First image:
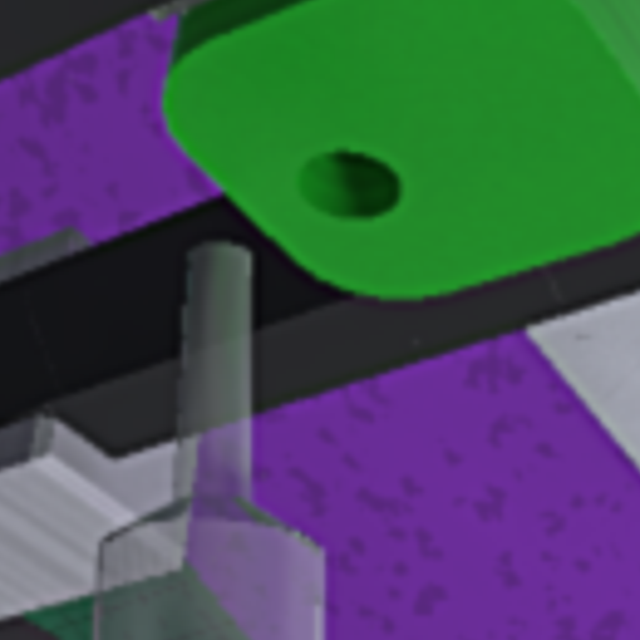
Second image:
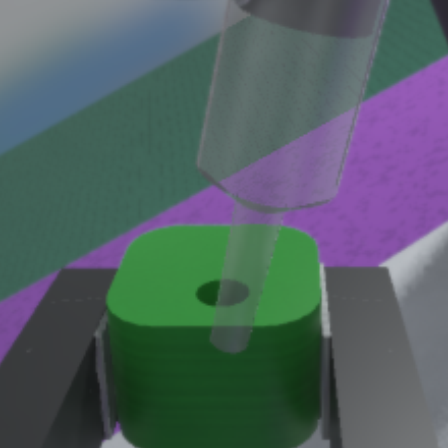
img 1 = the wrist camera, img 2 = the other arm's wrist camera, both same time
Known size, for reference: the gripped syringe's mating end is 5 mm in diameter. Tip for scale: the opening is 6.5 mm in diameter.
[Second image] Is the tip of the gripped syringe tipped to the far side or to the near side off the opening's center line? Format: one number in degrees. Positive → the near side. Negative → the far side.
-3
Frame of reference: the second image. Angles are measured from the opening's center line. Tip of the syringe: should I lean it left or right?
Right.
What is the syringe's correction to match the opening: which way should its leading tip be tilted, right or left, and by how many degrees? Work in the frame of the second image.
Right, 12 degrees
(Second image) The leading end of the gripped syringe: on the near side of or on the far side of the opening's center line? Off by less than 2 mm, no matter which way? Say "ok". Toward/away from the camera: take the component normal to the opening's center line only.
Near side
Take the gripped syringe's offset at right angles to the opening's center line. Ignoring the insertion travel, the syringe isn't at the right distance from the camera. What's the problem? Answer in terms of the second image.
It's too close to the camera.
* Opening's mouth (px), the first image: (349, 186)
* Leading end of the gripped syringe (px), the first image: (220, 256)
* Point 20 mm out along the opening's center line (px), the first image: (312, 467)
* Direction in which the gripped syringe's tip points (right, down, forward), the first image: [0.00, -0.96, 0.28]
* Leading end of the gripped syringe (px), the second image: (229, 341)
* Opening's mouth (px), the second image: (222, 292)
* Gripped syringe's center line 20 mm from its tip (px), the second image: (267, 173)
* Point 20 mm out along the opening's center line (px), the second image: (216, 135)
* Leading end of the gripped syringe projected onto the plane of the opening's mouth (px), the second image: (229, 345)
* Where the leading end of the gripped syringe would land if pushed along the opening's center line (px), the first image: (221, 249)
